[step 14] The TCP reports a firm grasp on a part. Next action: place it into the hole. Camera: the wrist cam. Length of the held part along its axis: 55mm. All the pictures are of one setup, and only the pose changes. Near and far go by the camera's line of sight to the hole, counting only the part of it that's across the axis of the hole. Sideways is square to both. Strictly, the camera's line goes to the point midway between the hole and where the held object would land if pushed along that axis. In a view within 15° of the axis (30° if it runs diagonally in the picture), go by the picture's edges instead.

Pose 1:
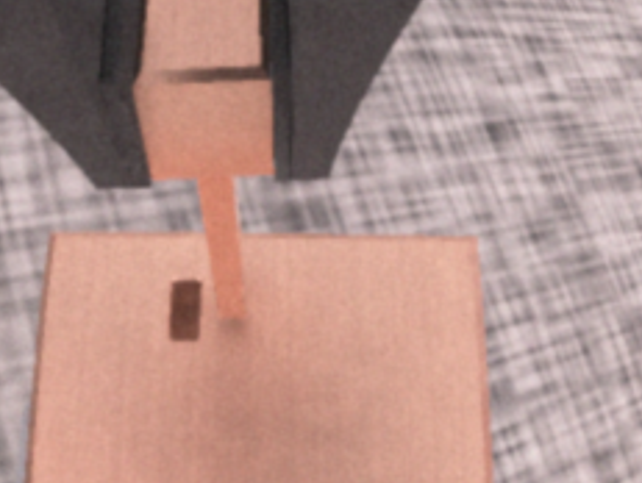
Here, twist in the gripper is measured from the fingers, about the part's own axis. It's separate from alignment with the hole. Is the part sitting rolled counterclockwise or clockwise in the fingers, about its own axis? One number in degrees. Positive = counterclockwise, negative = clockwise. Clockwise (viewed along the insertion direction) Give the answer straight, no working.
0
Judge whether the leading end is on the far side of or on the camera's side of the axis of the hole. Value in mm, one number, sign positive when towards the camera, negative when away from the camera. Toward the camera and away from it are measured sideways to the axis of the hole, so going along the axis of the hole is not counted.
-0.6
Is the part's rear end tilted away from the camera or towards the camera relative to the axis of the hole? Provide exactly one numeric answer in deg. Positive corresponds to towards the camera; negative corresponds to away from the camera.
-7

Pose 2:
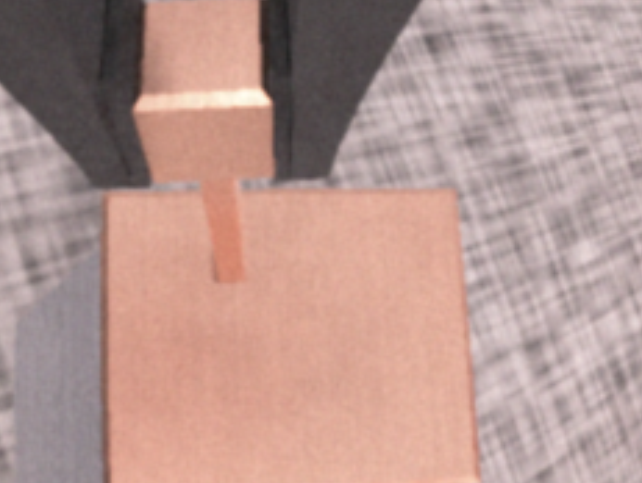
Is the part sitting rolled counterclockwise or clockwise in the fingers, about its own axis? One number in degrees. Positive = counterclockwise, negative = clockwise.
0
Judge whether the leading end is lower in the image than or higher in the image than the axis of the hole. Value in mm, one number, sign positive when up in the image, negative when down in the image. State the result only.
-6.3
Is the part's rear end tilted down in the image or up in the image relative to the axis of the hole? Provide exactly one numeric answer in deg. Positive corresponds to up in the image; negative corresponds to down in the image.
7

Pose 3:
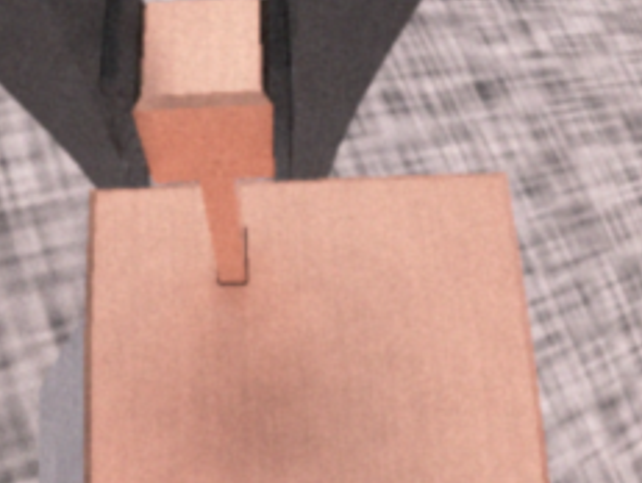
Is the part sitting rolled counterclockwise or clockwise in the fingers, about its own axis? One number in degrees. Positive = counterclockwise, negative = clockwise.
0
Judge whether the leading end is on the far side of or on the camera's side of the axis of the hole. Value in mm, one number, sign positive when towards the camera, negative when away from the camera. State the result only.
0.0
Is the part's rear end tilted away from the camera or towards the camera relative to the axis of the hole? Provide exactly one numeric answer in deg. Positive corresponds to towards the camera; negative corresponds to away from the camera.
0

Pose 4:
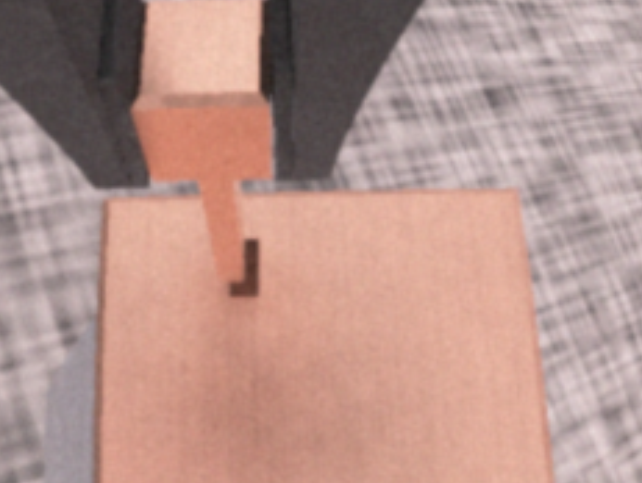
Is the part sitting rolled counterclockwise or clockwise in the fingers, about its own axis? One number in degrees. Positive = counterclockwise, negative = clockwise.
-2
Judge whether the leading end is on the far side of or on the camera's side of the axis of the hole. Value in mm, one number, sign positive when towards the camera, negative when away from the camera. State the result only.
-1.7
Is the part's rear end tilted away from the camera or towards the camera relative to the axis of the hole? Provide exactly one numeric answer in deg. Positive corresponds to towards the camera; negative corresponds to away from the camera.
0

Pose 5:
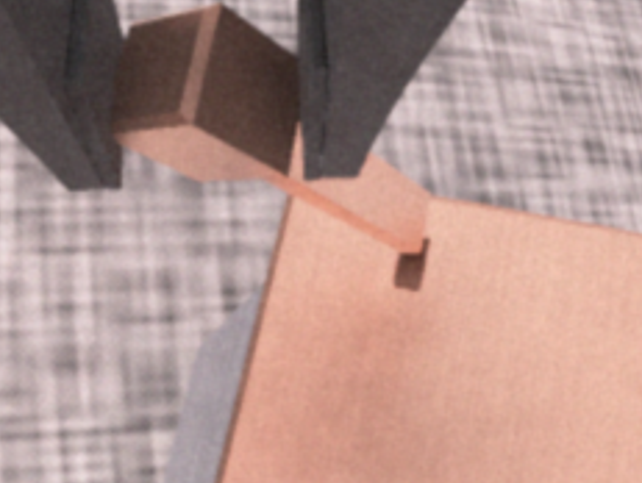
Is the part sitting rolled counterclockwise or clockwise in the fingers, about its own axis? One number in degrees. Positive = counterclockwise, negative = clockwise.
-16
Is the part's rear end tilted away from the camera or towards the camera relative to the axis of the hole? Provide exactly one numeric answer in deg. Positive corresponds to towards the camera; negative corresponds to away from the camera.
8

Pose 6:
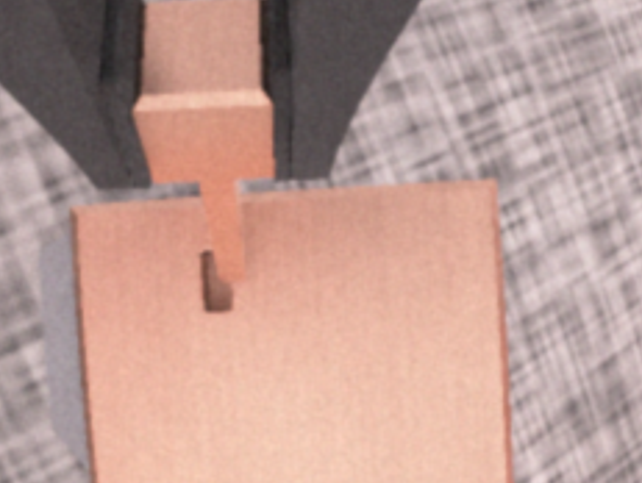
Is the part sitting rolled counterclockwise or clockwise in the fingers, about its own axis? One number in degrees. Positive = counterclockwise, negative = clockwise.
0
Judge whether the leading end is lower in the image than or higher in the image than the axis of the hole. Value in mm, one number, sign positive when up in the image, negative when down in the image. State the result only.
4.0
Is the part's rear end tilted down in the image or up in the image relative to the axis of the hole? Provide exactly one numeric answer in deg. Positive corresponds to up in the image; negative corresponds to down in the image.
19

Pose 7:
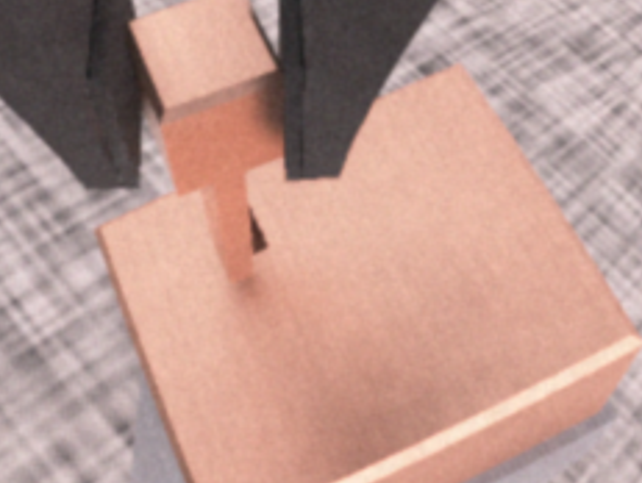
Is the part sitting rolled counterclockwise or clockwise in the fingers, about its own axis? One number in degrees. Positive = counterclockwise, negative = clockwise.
20
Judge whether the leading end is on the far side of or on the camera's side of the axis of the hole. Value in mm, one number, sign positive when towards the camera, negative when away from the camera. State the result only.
3.9
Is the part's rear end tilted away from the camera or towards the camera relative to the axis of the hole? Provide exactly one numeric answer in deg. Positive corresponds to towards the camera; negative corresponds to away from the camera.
8

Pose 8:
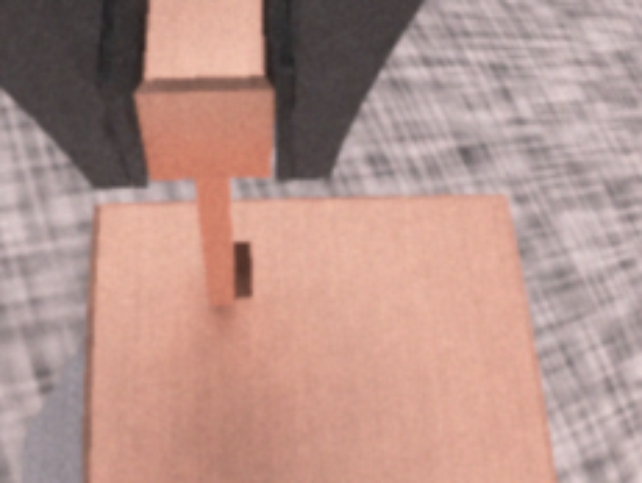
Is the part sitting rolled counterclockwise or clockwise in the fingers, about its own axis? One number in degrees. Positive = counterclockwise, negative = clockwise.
0
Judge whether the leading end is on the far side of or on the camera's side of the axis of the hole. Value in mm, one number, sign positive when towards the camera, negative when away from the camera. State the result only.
1.8
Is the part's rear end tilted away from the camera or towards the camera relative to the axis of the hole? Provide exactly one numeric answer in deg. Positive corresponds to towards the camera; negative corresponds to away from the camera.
0
